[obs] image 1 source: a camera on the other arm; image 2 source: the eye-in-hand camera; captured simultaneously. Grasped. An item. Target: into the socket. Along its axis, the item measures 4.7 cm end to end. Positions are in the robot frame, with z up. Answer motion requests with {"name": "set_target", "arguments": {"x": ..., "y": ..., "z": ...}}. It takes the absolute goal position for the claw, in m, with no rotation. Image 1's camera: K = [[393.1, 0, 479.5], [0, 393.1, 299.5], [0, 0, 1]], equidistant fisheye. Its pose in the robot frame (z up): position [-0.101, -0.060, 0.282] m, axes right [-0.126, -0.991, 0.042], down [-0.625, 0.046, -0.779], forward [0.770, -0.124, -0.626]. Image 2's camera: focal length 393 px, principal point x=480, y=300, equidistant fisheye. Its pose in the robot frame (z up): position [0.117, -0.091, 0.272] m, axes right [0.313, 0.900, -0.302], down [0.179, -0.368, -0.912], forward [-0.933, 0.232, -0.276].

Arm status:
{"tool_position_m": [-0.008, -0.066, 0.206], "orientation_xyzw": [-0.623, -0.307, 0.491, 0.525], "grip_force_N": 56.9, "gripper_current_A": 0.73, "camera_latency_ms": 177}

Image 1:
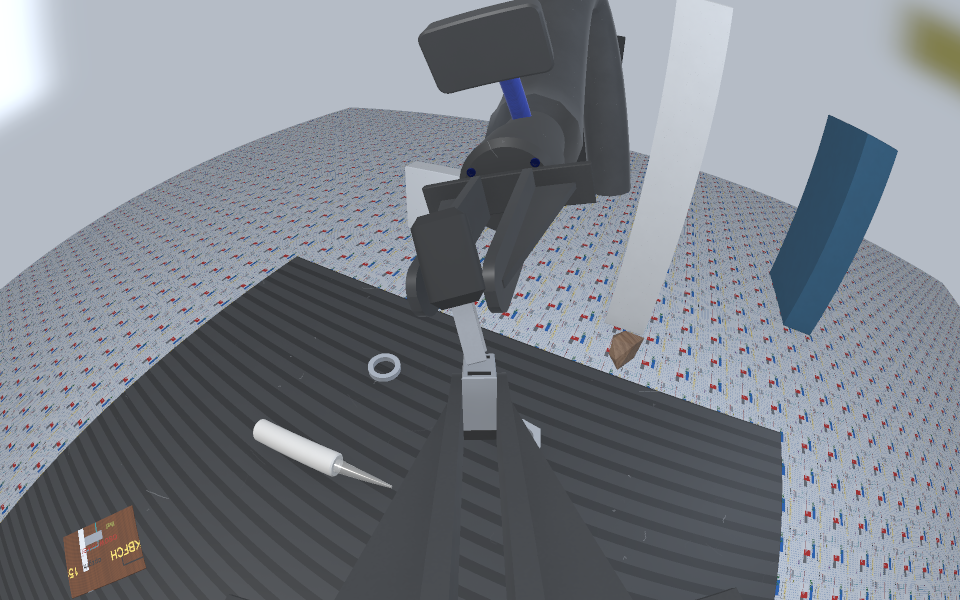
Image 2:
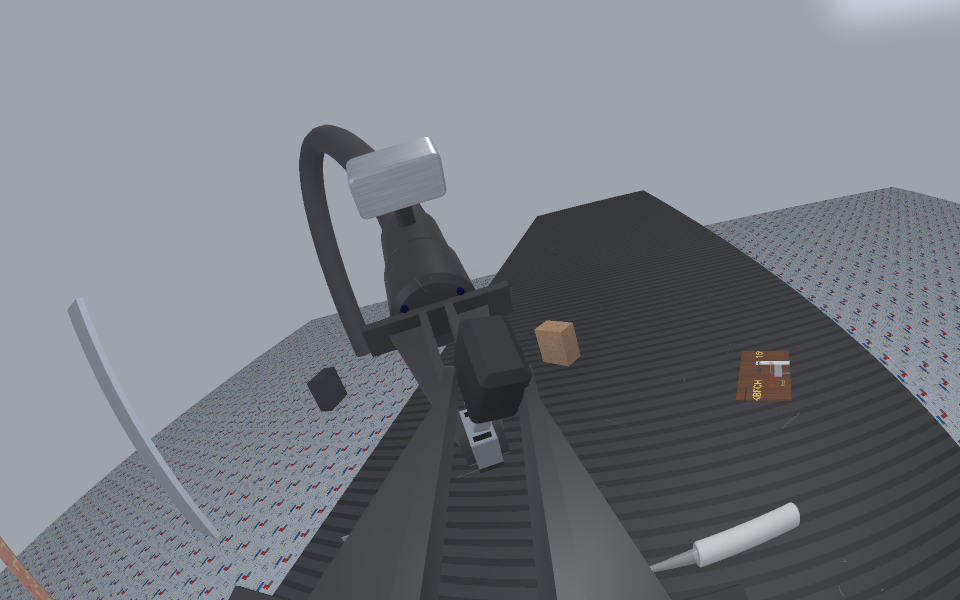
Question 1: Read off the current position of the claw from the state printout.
[-0.008, -0.066, 0.206]
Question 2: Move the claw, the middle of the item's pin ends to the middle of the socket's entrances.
{"name": "set_target", "arguments": {"x": -0.008, "y": -0.067, "z": 0.202}}
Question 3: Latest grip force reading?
56.9 N
